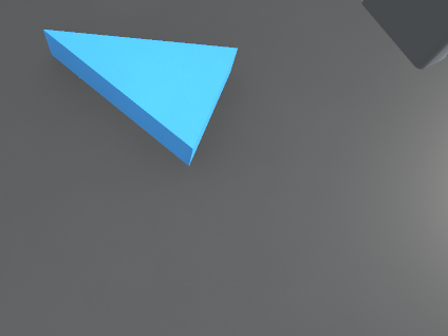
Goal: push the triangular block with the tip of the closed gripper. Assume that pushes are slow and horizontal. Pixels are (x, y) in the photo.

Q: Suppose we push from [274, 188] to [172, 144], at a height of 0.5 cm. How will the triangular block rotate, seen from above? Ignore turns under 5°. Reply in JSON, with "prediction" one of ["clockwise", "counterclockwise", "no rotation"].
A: {"prediction": "clockwise"}
